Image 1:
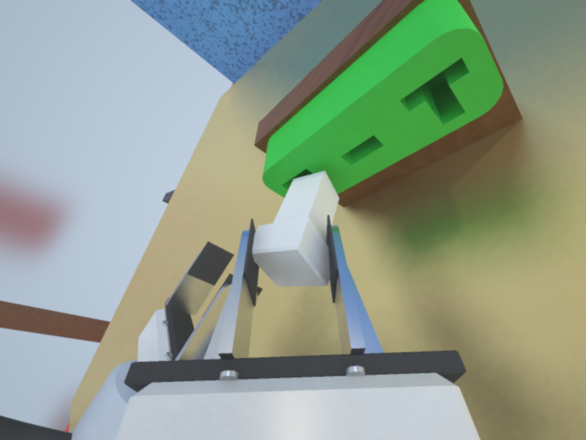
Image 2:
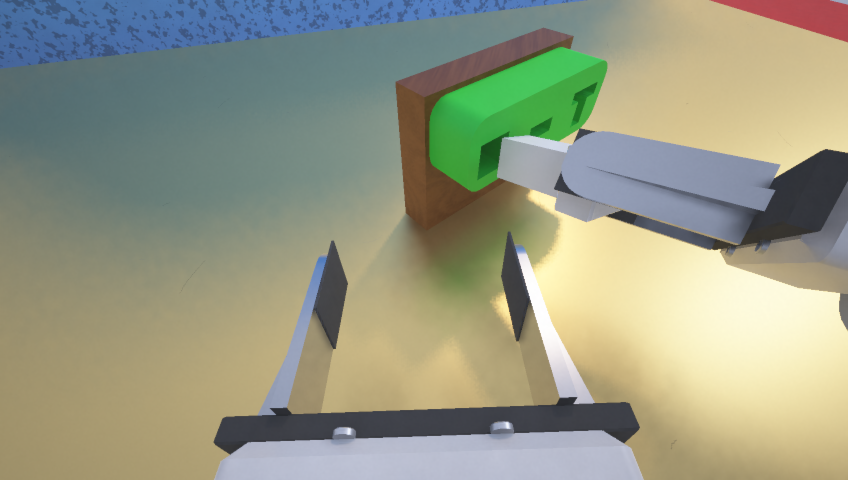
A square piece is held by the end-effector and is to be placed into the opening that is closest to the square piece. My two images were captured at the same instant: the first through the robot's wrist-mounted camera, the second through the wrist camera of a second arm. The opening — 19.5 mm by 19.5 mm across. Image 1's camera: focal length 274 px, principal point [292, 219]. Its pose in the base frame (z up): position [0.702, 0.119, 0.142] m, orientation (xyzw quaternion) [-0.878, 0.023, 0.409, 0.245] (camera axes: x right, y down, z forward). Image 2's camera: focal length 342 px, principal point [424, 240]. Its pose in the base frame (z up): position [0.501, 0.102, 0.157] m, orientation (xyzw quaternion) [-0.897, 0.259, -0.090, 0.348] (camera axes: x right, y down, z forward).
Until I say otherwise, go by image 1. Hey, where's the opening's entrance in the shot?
[306, 186]
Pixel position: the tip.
[316, 188]
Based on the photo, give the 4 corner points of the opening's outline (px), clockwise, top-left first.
[281, 185], [306, 168], [330, 186], [305, 201]
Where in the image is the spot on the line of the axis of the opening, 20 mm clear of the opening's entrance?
[304, 215]
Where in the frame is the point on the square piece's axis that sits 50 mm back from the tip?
[287, 266]
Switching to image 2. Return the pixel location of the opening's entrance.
[493, 156]
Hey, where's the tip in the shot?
[512, 156]
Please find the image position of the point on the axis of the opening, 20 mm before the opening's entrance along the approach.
[525, 175]
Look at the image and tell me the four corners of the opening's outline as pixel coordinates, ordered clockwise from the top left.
[481, 146], [509, 130], [503, 164], [477, 180]
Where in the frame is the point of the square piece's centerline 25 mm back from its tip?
[556, 168]
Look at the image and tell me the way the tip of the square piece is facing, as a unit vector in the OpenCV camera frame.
[-0.57, -0.39, 0.72]
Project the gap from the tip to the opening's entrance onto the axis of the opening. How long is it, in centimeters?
0.6 cm
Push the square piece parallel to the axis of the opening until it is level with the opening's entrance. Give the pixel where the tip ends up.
[503, 150]
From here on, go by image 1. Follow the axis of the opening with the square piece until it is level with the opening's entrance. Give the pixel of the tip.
[316, 180]
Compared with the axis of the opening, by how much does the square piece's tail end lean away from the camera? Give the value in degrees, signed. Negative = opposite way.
-9
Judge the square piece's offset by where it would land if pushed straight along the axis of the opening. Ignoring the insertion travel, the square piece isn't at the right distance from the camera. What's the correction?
Move it farther from the camera.
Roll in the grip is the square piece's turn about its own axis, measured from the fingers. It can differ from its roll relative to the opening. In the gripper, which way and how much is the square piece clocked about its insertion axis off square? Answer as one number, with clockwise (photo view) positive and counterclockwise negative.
-27°
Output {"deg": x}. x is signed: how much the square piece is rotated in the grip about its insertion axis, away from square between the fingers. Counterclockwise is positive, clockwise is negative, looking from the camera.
{"deg": 27}
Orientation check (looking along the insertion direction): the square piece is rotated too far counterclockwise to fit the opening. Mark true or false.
False
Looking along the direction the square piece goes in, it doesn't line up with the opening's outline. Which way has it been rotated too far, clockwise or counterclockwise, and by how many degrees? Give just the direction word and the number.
clockwise 16
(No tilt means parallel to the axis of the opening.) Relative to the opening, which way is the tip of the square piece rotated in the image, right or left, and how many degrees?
Right, 13 degrees
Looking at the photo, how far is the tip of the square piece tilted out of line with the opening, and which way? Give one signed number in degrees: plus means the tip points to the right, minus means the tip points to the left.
13°
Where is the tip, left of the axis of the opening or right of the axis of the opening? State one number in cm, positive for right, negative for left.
0.6
